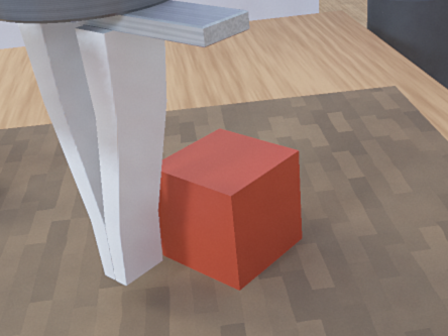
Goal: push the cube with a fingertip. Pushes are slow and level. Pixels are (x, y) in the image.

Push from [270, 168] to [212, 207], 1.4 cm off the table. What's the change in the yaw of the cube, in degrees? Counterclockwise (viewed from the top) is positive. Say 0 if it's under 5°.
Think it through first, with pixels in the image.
In the image, it goes mostly left.
The center of mass is at [229, 204]. Projected to the push's height, it's at [230, 219].
The push's line passes above the center of mass.
Pushing left, above the center of mass, turns it counterclockwise.
Answer: 17
